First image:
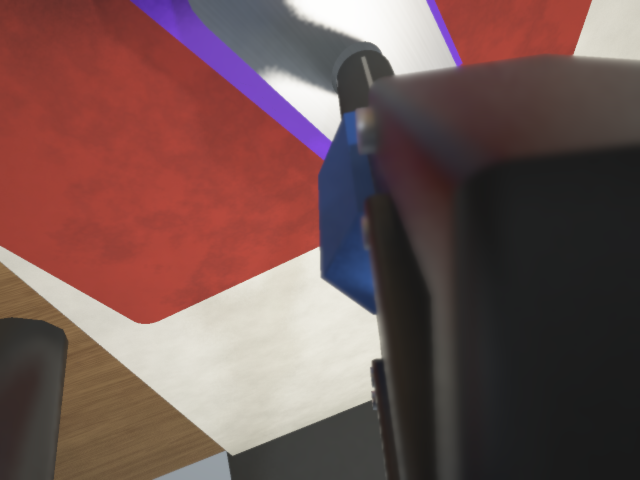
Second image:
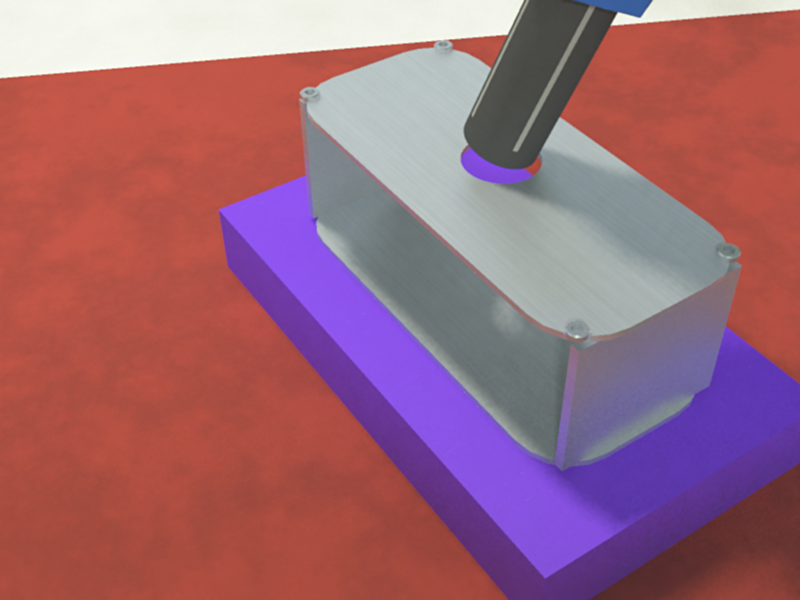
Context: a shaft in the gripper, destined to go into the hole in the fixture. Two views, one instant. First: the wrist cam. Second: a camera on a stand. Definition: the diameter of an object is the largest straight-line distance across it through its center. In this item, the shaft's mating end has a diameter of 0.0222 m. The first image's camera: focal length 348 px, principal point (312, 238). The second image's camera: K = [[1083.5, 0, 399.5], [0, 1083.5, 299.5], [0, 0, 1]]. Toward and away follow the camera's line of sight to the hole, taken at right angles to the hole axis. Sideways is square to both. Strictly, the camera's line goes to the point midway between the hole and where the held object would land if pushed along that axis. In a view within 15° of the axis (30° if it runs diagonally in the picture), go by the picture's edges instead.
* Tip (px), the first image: (364, 80)
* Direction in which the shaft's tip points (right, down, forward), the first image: [0.00, -0.72, 0.69]

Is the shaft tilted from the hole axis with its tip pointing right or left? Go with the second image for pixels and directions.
Left
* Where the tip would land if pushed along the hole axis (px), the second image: (499, 156)
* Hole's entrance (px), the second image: (501, 159)

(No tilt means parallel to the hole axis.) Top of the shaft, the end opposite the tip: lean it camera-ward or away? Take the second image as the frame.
Away

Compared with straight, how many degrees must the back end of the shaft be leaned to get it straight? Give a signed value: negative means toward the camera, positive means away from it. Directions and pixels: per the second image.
+4°
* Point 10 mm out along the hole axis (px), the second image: (503, 129)

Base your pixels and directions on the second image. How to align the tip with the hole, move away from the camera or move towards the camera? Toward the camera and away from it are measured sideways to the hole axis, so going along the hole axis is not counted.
Towards
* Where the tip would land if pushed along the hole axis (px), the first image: (358, 74)
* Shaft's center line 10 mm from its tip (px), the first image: (367, 91)
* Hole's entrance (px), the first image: (358, 72)
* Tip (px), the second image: (500, 141)
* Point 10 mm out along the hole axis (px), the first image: (368, 83)

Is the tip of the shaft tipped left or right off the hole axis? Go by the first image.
Right
